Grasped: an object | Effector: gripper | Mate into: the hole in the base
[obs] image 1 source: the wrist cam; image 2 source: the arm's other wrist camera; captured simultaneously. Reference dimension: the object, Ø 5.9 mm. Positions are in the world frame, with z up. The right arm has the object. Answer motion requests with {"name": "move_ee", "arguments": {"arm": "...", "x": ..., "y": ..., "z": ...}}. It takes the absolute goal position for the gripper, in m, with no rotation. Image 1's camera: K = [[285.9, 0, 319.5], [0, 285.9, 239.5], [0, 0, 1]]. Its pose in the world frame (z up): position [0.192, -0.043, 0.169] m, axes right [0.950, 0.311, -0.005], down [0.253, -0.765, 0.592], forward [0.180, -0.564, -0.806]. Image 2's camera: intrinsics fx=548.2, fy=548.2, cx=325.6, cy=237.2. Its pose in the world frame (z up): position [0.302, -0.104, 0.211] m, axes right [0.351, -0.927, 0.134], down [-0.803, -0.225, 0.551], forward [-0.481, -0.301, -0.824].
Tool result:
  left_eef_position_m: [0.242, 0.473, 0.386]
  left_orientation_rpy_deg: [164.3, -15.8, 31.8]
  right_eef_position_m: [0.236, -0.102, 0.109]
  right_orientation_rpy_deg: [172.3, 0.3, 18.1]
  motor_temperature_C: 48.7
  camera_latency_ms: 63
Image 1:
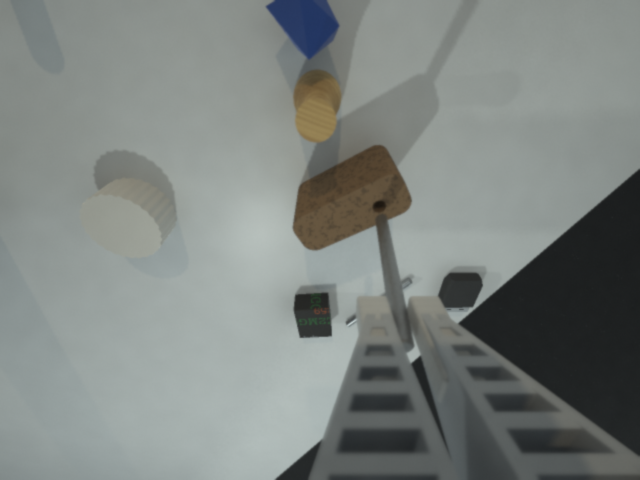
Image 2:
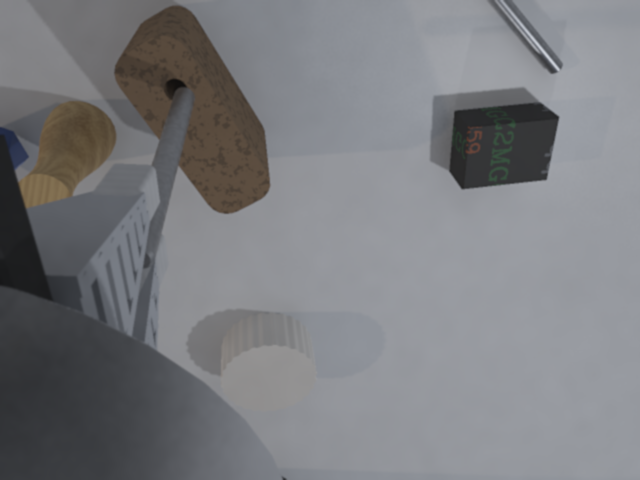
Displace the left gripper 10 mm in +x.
{"name": "move_ee", "arguments": {"arm": "left", "x": 0.252, "y": 0.473, "z": 0.386}}
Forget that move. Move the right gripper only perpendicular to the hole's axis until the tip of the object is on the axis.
{"name": "move_ee", "arguments": {"arm": "right", "x": 0.235, "y": -0.099, "z": 0.109}}
